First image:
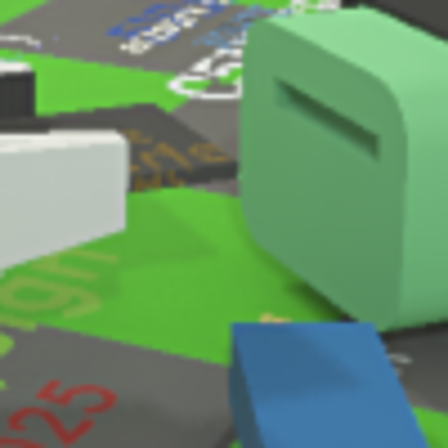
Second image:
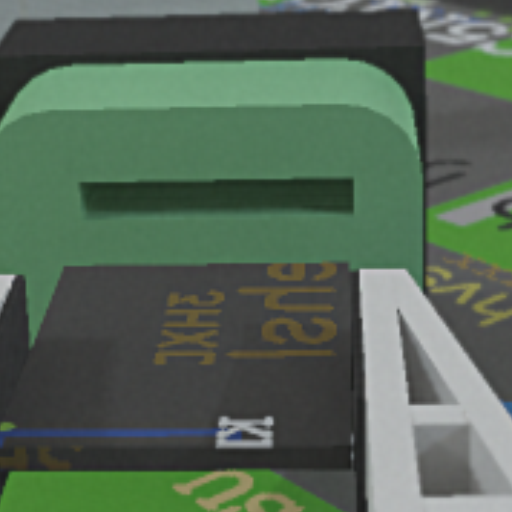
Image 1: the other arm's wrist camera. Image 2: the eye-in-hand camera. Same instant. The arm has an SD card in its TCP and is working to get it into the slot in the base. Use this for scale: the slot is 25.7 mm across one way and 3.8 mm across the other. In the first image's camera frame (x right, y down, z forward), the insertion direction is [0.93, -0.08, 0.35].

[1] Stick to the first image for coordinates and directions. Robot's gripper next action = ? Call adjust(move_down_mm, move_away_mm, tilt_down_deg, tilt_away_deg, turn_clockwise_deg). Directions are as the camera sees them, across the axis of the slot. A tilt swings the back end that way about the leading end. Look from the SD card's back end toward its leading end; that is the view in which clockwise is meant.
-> adjust(-0.3, 0.2, 0, 0, 0)
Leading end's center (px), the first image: (194, 138)
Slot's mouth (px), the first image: (323, 119)
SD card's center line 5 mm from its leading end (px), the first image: (157, 143)
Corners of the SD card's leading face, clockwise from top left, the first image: (154, 101), (239, 161), (239, 178), (154, 117)
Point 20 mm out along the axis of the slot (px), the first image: (178, 137)
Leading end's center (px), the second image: (206, 274)
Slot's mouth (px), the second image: (216, 199)
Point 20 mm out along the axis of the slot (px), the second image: (201, 281)
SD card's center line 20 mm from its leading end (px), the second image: (186, 379)
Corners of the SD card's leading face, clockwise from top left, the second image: (64, 264), (349, 261), (350, 284), (66, 287)
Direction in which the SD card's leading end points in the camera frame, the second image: [0.08, -0.32, 0.94]
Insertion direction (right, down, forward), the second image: [0.07, -0.32, 0.94]
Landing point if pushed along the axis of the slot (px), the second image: (219, 201)
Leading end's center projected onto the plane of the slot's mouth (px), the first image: (324, 121)
